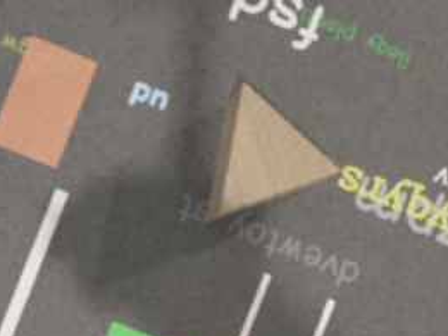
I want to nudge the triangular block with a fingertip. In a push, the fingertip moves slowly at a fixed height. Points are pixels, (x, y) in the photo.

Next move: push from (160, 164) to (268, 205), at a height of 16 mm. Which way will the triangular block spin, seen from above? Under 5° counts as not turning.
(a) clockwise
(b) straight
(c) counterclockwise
c
